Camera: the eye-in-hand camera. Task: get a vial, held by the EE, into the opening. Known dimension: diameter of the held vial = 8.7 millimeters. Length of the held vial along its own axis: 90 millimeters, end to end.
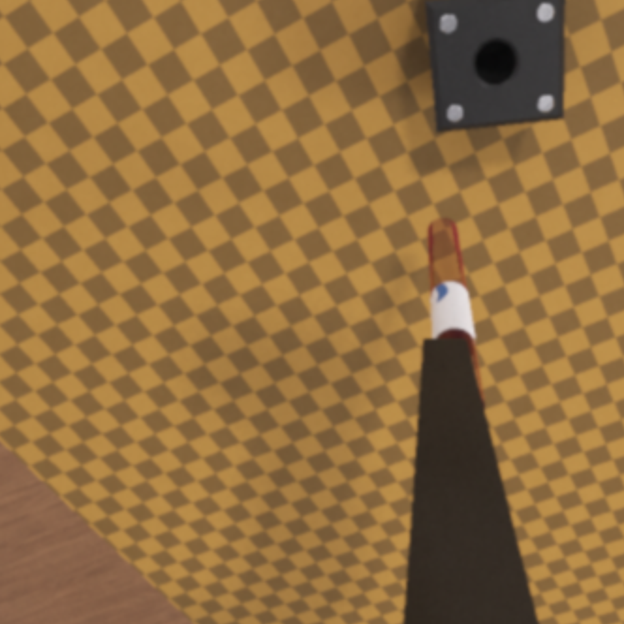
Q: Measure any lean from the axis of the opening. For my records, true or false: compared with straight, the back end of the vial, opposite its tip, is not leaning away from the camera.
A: True
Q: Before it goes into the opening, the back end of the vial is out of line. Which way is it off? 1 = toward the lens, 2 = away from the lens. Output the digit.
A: 1
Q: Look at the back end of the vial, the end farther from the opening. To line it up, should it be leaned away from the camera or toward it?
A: Away
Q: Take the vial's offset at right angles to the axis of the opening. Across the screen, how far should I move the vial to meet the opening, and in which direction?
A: 23.2 mm to the right
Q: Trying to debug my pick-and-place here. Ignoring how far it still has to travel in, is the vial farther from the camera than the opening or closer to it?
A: Farther
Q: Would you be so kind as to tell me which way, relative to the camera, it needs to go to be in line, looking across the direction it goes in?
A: Toward the camera
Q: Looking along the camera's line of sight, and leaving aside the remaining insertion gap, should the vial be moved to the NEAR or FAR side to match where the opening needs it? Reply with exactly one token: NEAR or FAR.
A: NEAR
